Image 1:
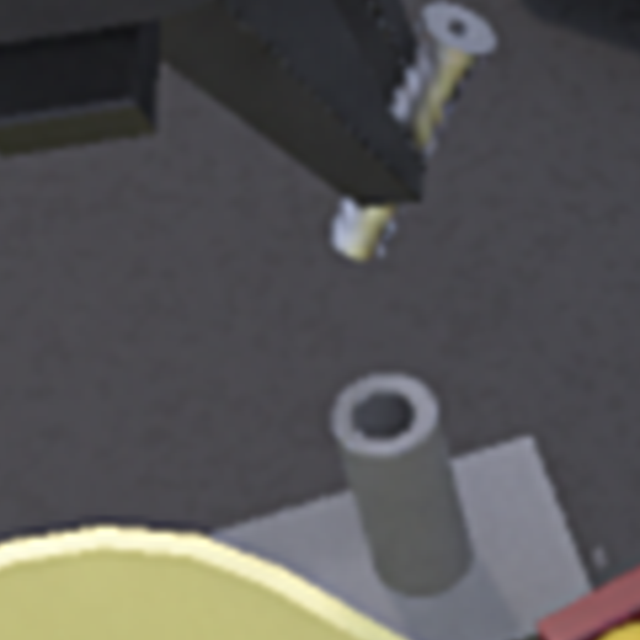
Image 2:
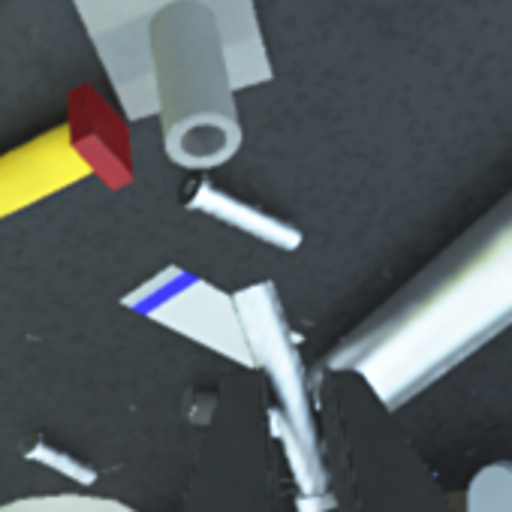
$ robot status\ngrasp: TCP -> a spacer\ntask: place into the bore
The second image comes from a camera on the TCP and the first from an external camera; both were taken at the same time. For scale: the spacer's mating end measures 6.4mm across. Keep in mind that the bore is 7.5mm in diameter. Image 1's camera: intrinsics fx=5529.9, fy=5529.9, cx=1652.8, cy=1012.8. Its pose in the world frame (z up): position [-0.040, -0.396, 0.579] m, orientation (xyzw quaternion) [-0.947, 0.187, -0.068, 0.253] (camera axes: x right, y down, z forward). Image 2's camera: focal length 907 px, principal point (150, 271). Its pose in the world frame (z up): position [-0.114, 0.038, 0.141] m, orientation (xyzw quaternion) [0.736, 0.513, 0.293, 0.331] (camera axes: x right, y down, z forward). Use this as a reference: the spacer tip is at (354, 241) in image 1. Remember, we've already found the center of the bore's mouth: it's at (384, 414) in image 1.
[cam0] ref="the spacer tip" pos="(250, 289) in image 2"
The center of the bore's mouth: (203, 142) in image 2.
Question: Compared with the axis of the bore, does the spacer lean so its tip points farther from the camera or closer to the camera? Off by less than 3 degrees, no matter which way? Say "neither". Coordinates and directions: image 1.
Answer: closer
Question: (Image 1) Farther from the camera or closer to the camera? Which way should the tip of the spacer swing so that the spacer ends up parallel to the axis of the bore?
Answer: farther
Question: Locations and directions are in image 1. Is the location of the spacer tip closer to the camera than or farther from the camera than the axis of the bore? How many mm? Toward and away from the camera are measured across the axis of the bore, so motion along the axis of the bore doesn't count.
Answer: 2.8 mm farther
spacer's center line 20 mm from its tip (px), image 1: (419, 110)
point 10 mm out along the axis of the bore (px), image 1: (370, 363)
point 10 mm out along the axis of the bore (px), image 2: (211, 187)
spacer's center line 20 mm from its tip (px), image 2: (298, 421)
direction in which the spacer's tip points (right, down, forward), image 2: [-0.33, -0.94, 0.10]
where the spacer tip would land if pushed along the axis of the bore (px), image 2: (222, 147)
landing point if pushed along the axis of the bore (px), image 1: (395, 392)
